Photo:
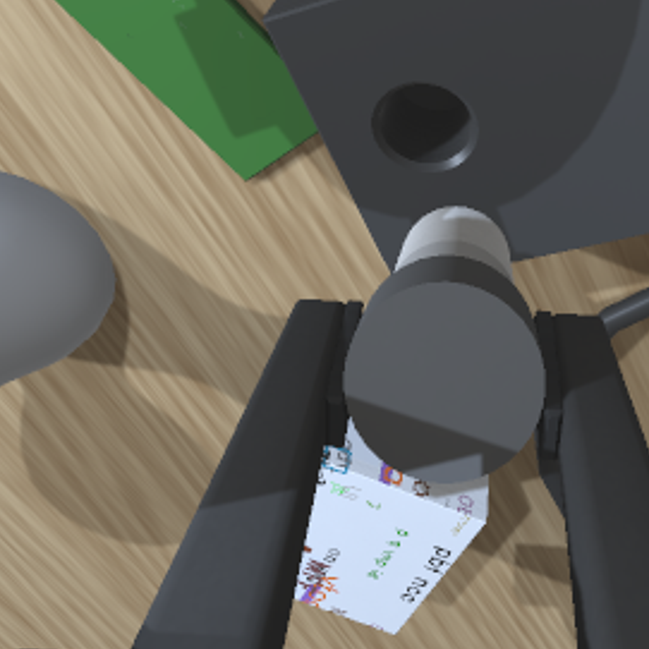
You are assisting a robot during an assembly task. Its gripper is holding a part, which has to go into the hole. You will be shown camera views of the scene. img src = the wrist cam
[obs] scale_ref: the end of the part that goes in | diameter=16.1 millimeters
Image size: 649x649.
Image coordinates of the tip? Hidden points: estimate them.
x=455, y=259
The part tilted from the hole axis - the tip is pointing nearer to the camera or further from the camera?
further
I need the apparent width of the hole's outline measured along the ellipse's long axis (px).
94
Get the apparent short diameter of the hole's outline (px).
78
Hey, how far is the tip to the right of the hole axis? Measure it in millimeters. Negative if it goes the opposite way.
8.6
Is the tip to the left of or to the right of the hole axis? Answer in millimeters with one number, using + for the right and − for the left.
8.6
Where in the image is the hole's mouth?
x=424, y=128
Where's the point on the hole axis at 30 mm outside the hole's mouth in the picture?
x=399, y=242
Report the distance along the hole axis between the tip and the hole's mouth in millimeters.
26.7 mm
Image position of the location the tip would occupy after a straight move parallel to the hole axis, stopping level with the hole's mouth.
x=468, y=156
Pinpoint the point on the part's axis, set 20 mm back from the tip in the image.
x=451, y=302
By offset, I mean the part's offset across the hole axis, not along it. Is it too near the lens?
No
